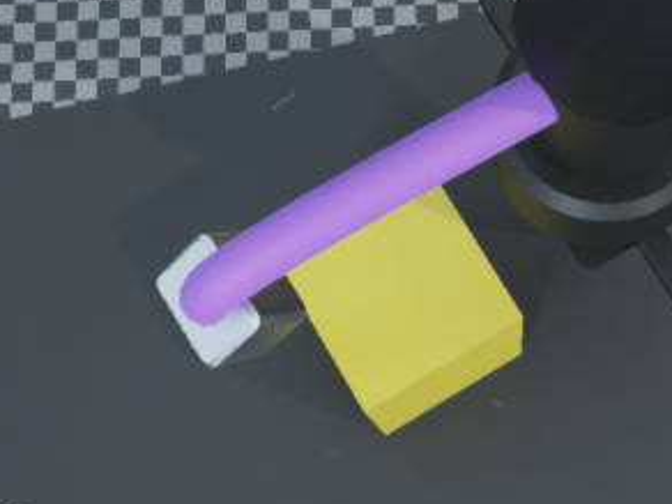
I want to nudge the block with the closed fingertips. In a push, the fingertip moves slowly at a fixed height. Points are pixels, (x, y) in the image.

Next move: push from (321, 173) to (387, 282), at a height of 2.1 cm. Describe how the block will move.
It slides along with almost no turn.
